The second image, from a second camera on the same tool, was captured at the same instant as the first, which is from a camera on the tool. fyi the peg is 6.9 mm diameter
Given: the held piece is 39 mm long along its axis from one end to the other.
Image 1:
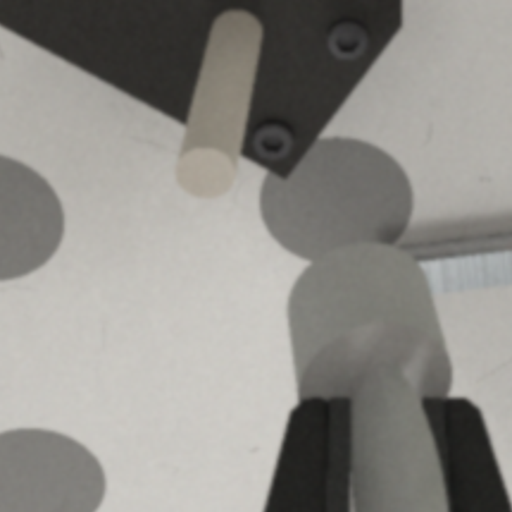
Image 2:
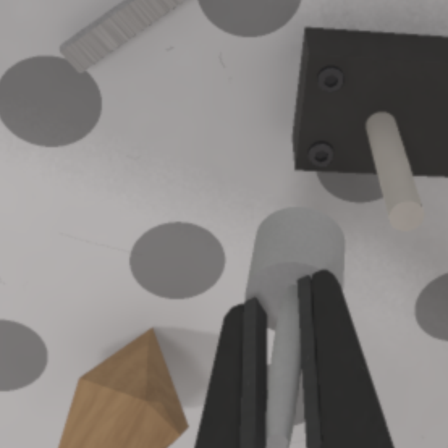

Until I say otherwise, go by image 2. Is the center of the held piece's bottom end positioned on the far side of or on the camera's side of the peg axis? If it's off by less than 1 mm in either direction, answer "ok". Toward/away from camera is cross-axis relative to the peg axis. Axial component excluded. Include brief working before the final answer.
Image 2: leading end at x=300, y=241, peg at x=406, y=216
Image 1: leading end at x=358, y=300, peg at x=205, y=173
Let g be the gap along the axis, d the offset away from image 2's camera, and s the offset to the right in image 2
s ≈ -20.4 mm
In image 2 it looks -0.9 mm out along the axis: 0.62 g + 0.78 d + 0.08 s = -0.9
In image 1 it looks 10.5 mm out along the axis: 0.58 g - 0.81 d - 0.06 s = 10.5
Solving: g = 8.2 mm, d = -5.6 mm
=> camera's side
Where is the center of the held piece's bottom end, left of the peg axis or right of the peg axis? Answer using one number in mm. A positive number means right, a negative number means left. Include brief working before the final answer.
Leading end at x=300, y=241, peg at x=406, y=216
Gap along the axis ≈ 8.1 mm
Pushed straight on, it lands at x=297, y=212
Its miss has a component of 106.3 px left
Scale that way ≈ 5.22 px/mm
Offset = 106.3 / 5.22 = 20.4 mm
=> -20.4
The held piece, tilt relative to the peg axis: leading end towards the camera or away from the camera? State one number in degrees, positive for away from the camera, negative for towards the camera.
-3
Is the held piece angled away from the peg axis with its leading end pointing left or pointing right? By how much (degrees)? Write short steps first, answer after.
Leading end at x=300, y=241
30 mm back along its center line: x=283, y=388
If it were straight, that would be at x=312, y=377
The difference has a component of 31.1 px left
At about 6.85 px/mm, that's 31.1 / 6.85 = 4.5 mm
Its back end leans asin(4.5 / 30) = 9° that way, so its leading end points right
=> right, 9 deg
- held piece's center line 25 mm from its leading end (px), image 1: x=394, y=475
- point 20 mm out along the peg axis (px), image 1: x=179, y=290
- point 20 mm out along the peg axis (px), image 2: x=428, y=290
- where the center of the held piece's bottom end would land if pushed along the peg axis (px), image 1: x=360, y=254
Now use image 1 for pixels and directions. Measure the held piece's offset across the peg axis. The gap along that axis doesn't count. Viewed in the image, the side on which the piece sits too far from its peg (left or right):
Right
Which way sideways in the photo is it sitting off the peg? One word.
right
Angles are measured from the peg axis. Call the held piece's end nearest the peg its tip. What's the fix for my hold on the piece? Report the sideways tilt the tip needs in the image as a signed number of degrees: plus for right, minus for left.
9°
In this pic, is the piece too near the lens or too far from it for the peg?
Too far
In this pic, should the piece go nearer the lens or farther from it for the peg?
Nearer
